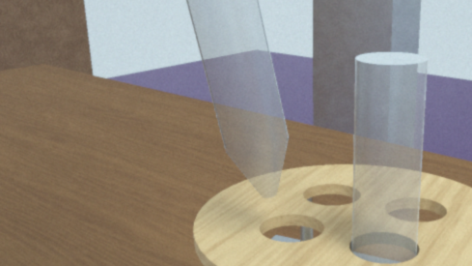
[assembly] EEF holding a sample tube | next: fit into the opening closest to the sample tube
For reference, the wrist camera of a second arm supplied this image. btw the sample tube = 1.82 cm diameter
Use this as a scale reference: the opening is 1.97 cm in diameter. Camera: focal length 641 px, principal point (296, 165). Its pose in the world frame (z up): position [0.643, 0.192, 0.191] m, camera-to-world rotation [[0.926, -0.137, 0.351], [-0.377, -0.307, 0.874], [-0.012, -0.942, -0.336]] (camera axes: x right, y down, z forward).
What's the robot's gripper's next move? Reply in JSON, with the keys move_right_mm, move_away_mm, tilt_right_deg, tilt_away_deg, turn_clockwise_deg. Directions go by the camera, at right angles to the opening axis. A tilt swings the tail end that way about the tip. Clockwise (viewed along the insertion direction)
{"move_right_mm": 6.5, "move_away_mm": 2.4, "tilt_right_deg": 11, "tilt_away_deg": 3, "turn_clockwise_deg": 0}
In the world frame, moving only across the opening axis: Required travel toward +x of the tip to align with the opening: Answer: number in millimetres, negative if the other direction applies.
7
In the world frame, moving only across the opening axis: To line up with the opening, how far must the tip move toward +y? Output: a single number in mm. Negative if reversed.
0
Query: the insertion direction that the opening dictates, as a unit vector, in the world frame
[0.00, 0.00, -1.00]
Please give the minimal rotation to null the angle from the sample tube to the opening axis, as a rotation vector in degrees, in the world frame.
[1, 11, 0]
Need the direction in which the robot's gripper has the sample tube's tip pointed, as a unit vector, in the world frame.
[0.19, -0.02, -0.98]
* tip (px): (269, 194)
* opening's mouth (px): (291, 227)
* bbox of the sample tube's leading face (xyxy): [261, 191, 276, 198]
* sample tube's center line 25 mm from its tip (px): (250, 114)
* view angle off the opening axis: 65°
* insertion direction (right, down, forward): [0.01, 0.94, 0.34]
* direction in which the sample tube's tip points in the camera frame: [0.20, 0.90, 0.38]
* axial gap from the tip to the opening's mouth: 12 mm
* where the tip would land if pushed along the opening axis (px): (270, 231)
